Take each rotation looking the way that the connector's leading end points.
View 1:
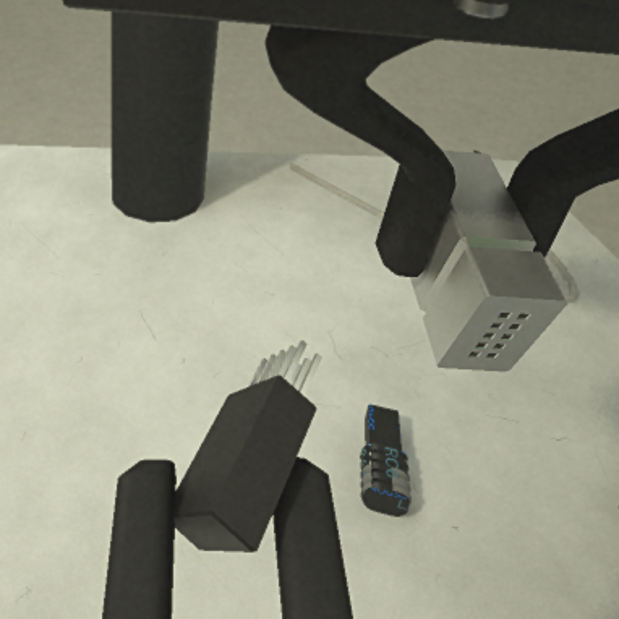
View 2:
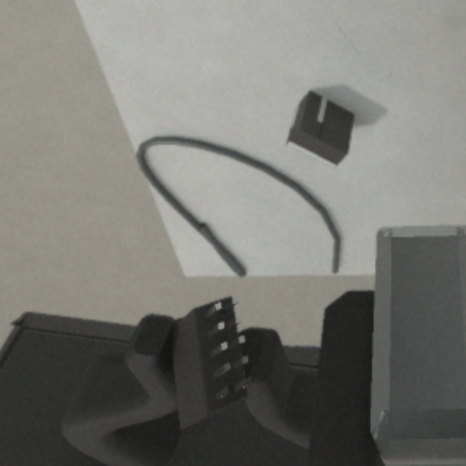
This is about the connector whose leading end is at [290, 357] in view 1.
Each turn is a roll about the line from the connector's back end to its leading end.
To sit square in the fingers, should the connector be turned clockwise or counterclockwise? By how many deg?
Counterclockwise, 31°
